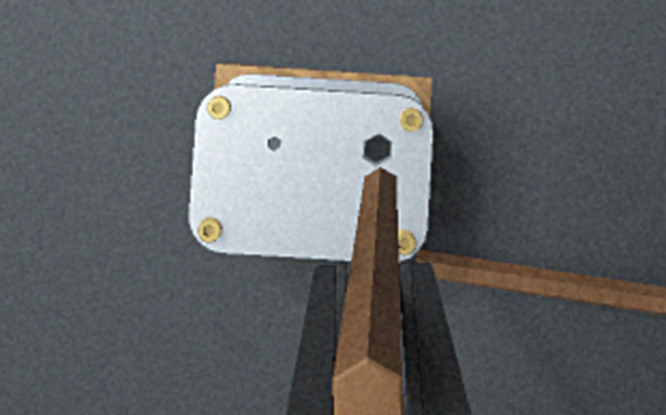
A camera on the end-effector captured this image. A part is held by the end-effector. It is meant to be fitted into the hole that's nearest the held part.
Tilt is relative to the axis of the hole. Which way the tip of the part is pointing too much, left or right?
It points too much to the right.
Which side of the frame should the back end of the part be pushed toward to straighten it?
Right
